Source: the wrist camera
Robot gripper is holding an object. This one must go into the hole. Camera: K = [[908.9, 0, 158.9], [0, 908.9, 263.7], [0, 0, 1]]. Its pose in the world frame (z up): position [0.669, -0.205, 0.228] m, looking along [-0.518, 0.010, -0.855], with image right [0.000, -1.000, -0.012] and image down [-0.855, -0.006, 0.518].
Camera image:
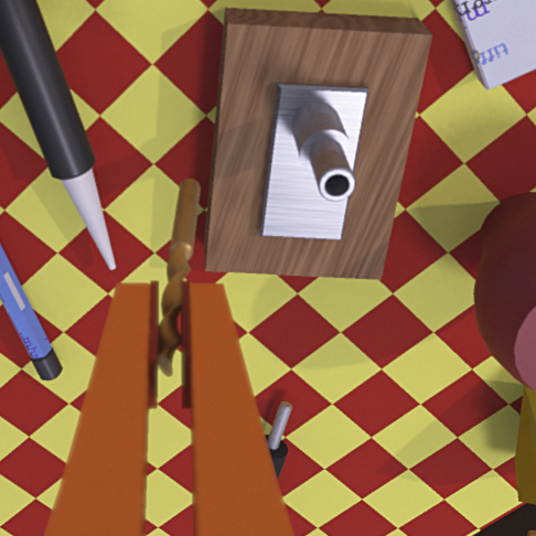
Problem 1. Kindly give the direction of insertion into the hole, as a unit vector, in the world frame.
[0.00, 0.00, -1.00]

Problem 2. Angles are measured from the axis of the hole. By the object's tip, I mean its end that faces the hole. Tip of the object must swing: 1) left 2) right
1

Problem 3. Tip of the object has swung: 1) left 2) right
2

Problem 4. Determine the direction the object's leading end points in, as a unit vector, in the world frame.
[0.00, -0.08, -1.00]

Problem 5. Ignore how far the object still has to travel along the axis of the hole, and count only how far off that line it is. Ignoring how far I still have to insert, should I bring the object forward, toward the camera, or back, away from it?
I should bring it back.

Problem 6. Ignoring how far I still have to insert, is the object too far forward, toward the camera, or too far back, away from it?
It's too far forward.

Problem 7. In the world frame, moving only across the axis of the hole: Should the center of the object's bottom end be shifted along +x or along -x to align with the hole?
-x

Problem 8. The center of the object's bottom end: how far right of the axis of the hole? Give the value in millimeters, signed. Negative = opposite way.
-30.5

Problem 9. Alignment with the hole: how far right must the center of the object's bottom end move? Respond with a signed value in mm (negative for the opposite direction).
30.5

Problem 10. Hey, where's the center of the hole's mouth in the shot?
(337, 185)

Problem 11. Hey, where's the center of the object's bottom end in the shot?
(189, 187)

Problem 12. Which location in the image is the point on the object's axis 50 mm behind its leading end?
(171, 324)

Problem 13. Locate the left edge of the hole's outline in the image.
(324, 188)

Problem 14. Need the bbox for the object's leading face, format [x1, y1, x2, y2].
[181, 179, 198, 194]

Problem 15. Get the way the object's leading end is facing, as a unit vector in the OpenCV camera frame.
[0.09, -0.52, 0.85]

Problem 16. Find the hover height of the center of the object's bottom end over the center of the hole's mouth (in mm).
6.4 mm

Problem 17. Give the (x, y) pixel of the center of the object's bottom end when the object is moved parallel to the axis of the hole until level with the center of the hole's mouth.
(189, 173)
